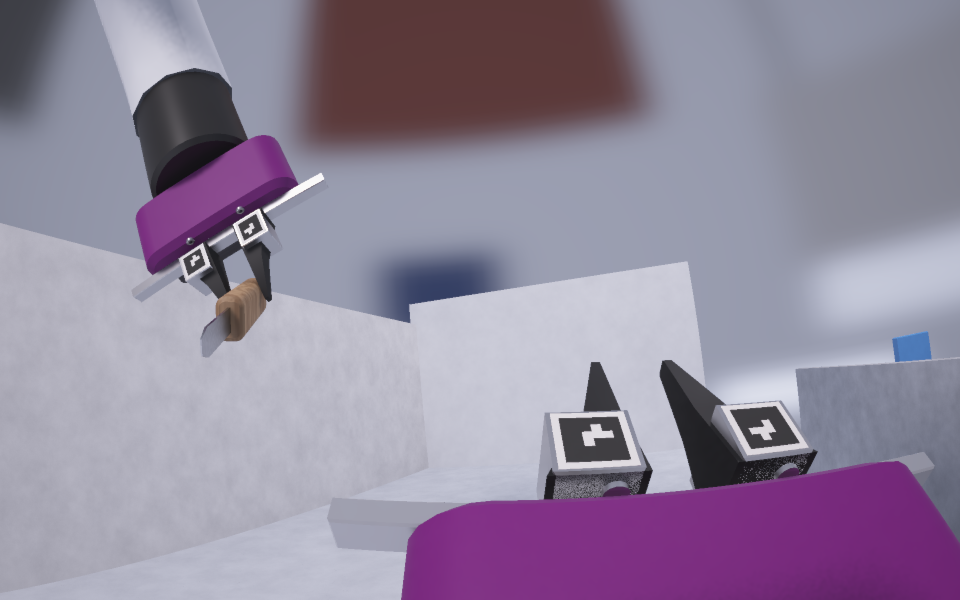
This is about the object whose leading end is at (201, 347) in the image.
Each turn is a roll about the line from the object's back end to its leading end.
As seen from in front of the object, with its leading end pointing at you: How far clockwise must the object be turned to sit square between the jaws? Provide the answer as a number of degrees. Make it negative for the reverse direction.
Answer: -31

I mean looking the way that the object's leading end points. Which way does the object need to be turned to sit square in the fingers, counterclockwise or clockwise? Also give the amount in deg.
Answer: 31° clockwise

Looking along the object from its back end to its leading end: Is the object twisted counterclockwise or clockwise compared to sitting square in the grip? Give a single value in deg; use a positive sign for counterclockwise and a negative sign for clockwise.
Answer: 31
